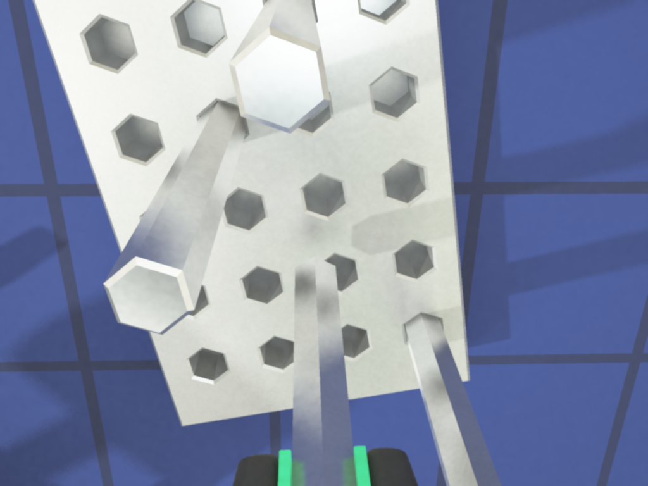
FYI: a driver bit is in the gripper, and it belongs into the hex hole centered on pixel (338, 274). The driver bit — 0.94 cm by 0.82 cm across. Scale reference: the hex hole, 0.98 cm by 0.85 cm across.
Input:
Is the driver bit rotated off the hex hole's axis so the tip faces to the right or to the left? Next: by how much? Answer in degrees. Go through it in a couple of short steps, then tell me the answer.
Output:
Tip at [315, 275]
30 mm back along its center line: [319, 371]
If it were straight, that would be at [319, 363]
The difference has a component of 1.1 px to the left
At about 6.17 px/mm, that's 1.1 / 6.17 = 0.2 mm
Its rear end leans asin(0.2 / 30) = 0° that way
Answer: 0°

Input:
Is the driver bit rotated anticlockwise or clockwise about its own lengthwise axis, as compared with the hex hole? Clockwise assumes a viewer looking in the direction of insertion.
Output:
Clockwise

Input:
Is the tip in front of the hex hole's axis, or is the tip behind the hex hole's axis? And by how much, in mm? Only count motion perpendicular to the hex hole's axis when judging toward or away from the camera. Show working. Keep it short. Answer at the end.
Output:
Tip at [315, 275], hex hole at [338, 274]
Gap along the axis ≈ 11.4 mm
Pushed straight in, it lands at [314, 250]
Its miss has a component of 25.6 px toward the viewer
Scale that way ≈ 3.97 px/mm
Offset = 25.6 / 3.97 = 6.4 mm
Answer: In front, 6.4 mm

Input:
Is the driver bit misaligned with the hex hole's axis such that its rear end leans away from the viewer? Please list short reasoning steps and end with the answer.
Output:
If it were straight, the driver bit would be seen about 28° from end-on
It's seen about 31° from end-on
Its rear end leans 31 - 28 = 3° away from the viewer, so its tip points toward the viewer
Answer: Yes

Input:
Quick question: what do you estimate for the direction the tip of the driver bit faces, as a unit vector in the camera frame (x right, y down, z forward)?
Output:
[-0.03, -0.48, 0.88]
